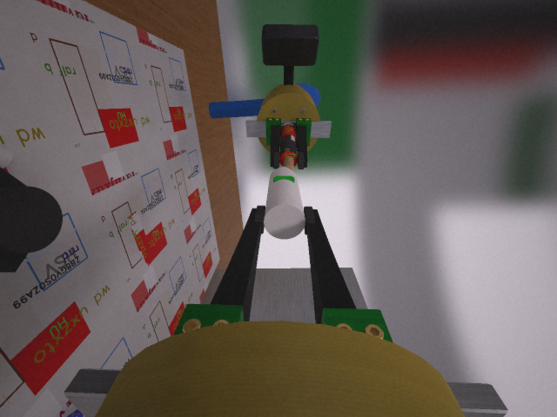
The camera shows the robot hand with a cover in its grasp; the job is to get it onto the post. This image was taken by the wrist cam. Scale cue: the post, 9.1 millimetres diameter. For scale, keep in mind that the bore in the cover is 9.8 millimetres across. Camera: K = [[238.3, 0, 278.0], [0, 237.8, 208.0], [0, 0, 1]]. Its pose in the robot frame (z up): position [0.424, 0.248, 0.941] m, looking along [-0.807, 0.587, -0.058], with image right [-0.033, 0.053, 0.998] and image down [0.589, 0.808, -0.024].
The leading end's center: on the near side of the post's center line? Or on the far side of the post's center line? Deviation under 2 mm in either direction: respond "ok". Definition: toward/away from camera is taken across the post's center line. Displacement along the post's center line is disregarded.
ok

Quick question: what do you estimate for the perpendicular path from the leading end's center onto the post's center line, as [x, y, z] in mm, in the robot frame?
[0.0, 0.1, 5.0]

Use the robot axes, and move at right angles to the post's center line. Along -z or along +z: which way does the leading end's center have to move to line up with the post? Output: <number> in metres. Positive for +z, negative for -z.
0.0050

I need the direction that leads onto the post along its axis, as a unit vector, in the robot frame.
[-1.00, 0.00, -0.01]

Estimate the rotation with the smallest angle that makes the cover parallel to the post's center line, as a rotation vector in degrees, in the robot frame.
[0, 2, 6]

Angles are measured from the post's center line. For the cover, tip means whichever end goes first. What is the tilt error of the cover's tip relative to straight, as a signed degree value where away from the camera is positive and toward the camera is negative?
+6.3°

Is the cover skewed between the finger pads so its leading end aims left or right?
left

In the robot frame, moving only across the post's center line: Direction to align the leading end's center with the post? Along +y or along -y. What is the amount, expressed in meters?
+y, 0.0001 m

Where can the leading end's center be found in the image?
[282, 173]

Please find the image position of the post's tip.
[288, 171]

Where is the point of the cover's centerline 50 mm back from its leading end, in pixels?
[283, 202]

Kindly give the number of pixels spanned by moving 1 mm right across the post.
1.2

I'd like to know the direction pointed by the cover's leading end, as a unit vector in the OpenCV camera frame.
[0.00, -0.50, 0.87]

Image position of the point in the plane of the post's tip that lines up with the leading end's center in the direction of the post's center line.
[283, 171]
